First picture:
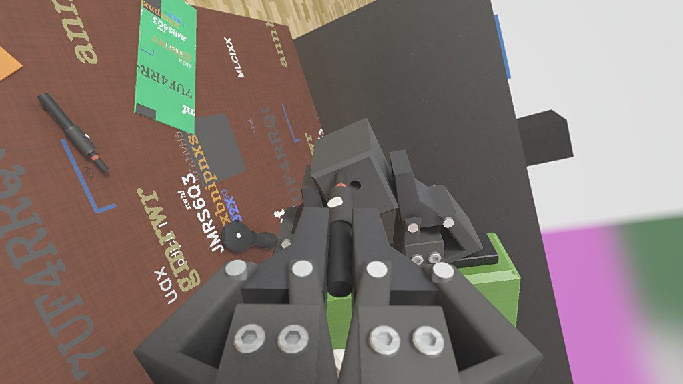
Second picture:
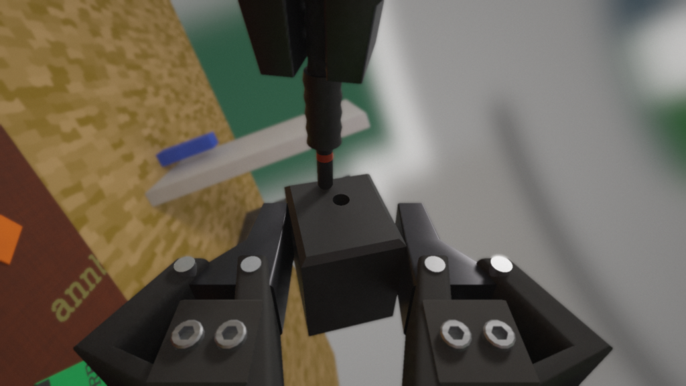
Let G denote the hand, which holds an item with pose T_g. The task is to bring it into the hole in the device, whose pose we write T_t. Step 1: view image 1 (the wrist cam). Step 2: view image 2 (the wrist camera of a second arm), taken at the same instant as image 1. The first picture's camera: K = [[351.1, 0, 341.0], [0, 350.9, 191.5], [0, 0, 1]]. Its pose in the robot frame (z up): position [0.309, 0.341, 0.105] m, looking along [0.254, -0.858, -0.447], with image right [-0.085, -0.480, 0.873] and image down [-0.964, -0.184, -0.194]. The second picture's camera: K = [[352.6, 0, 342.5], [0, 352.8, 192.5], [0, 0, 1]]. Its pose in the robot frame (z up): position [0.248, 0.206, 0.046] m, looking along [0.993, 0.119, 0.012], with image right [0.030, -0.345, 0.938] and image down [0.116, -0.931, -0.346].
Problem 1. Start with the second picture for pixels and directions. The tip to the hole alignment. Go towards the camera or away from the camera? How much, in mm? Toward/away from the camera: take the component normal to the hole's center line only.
6 mm towards

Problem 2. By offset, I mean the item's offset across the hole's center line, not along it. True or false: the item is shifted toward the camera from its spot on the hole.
False

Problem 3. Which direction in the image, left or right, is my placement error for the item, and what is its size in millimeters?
Left, 4 mm

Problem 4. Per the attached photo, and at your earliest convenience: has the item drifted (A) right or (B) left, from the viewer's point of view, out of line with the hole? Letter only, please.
B
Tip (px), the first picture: [340, 175]
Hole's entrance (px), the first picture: [354, 185]
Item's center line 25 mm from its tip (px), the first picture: [340, 212]
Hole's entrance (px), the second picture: [341, 199]
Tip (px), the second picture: [325, 185]
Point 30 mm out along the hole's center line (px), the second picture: [342, 101]
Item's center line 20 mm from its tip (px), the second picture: [323, 125]
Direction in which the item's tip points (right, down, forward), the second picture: [-0.01, 0.75, 0.66]
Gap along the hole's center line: 0 mm
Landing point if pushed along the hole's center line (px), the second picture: [325, 186]
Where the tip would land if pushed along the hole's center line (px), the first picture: [340, 175]
